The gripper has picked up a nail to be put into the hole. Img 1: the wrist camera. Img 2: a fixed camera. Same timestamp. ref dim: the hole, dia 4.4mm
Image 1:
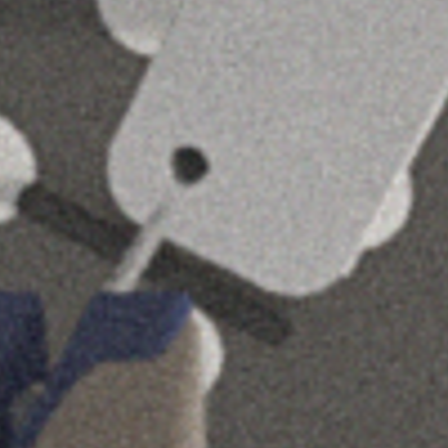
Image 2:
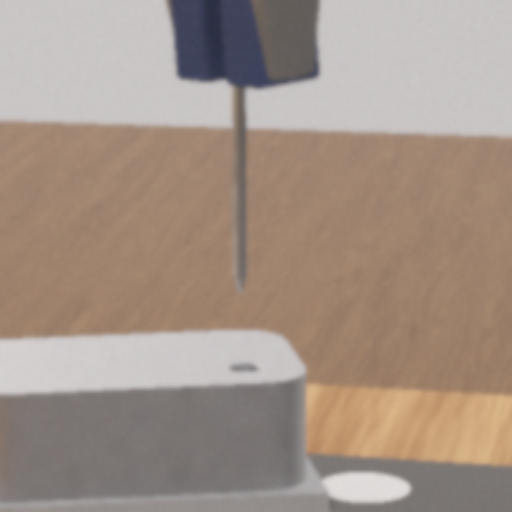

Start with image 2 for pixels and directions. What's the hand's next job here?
It's lined up and straight, so push it straight in.
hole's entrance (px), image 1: (187, 166)
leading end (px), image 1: (170, 202)
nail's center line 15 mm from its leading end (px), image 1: (132, 264)
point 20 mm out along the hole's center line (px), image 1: (138, 241)
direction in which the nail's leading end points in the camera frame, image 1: [0.07, -0.30, 0.95]
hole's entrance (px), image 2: (245, 367)
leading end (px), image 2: (240, 294)
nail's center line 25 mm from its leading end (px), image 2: (239, 119)
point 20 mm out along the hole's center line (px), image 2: (244, 228)
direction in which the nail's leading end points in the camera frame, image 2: [0.03, 0.98, 0.17]
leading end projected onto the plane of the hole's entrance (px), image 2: (241, 366)
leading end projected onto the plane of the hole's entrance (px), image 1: (194, 165)
